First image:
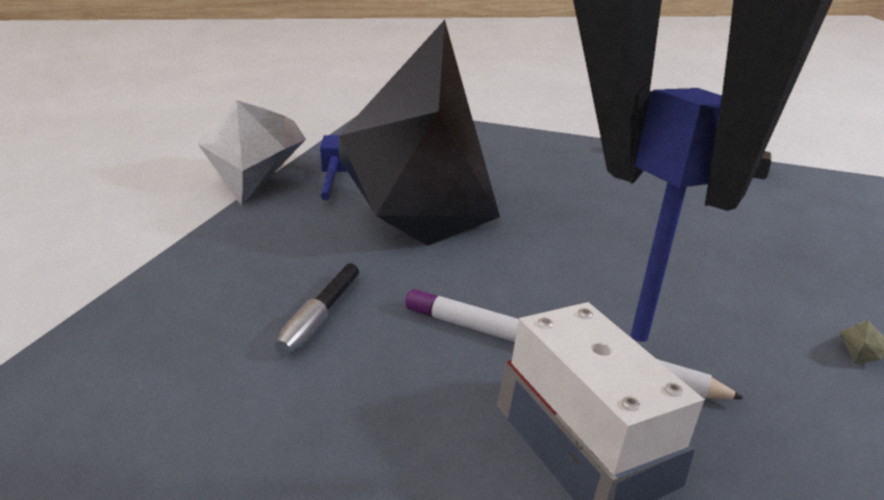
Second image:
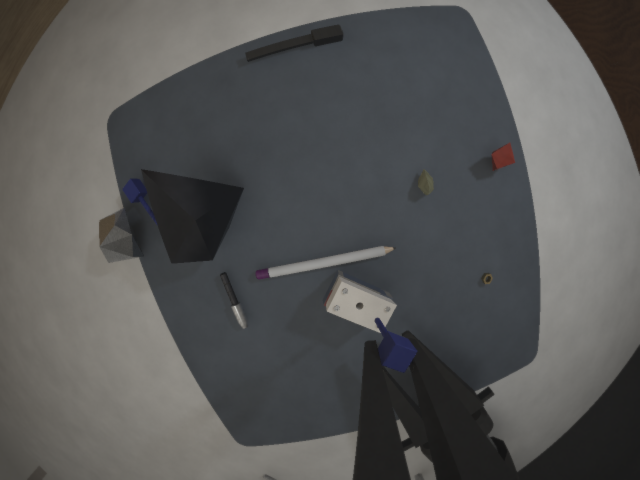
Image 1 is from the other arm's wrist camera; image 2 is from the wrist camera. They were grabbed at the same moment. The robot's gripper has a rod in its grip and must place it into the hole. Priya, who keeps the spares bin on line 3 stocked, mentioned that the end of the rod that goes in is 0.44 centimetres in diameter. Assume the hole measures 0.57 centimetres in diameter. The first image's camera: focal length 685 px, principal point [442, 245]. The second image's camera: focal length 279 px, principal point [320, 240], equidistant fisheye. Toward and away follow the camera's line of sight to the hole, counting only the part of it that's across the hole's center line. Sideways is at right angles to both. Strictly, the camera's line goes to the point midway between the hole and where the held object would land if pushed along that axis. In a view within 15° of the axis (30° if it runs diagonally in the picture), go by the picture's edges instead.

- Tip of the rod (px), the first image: [639, 336]
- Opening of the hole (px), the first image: [601, 349]
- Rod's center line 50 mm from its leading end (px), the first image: [686, 147]
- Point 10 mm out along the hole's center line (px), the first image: [608, 319]
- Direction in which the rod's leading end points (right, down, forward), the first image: [-0.08, 0.90, 0.43]
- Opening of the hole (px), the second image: [359, 306]
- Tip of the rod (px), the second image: [377, 320]
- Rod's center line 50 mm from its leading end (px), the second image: [394, 349]
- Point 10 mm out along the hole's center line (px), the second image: [362, 310]
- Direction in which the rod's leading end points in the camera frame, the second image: [0.00, -0.06, 1.00]
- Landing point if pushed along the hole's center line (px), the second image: [373, 314]
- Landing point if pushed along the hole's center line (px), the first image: [627, 378]
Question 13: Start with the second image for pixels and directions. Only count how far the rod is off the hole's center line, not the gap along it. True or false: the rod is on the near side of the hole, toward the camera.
False
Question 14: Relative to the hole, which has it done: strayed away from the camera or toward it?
away
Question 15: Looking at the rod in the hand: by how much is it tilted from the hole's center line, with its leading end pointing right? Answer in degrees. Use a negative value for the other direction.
1
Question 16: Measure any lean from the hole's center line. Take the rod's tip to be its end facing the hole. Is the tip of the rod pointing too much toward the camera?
No
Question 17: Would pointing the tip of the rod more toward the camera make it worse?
No
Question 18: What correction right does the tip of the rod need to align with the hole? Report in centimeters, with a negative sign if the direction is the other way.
-0.6
